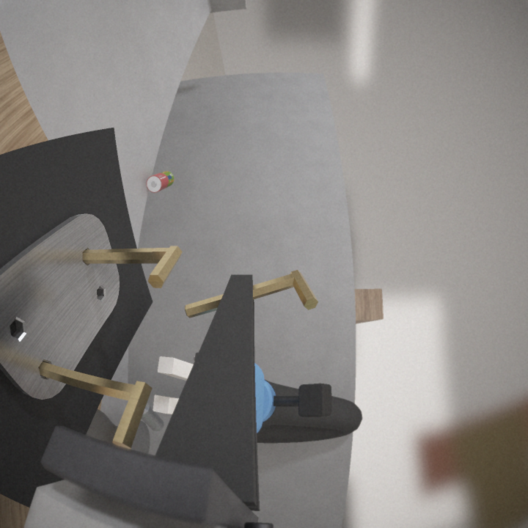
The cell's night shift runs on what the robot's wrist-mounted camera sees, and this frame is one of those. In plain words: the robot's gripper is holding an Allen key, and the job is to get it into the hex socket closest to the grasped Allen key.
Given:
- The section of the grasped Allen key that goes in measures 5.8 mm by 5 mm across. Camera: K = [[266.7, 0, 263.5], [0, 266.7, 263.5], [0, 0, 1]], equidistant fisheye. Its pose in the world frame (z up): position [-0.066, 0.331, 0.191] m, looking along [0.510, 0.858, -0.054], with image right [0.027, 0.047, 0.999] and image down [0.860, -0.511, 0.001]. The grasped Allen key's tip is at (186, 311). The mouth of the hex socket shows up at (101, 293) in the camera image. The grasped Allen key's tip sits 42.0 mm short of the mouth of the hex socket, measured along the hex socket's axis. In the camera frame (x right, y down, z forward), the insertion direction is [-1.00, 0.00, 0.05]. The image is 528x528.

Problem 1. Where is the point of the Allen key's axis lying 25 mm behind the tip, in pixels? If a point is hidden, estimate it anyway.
(243, 295)
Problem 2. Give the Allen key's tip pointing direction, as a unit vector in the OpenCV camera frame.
[-0.96, 0.28, -0.07]
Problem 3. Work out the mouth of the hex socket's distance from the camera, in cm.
13.1 cm
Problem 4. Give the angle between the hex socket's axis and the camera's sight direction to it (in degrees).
52 degrees
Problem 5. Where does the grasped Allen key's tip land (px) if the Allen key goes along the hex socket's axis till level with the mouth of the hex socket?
(106, 306)
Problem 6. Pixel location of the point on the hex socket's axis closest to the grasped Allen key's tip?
(183, 297)
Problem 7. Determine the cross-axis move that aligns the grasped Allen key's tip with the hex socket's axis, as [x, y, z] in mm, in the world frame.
[-7.6, 0.1, 0.0]
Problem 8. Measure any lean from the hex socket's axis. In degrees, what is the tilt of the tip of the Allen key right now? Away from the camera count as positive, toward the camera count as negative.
-4°
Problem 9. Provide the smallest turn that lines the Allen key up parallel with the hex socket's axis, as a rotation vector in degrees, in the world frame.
[15, 11, 0]
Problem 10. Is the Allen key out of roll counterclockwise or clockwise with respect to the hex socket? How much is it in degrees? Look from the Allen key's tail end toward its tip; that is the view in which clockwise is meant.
Hard to tell from this view: probably between 8 degrees clockwise and 24 degrees counterclockwise. A closer look or another angle would help.
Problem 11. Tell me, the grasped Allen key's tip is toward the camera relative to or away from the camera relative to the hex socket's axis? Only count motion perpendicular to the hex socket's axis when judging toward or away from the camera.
Away
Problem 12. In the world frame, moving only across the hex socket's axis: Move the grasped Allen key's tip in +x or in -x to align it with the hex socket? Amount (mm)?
-x, 7.6 mm
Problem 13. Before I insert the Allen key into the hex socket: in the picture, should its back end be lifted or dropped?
Dropped
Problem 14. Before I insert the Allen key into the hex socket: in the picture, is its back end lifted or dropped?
Lifted
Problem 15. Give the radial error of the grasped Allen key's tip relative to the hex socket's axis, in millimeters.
7.6 mm
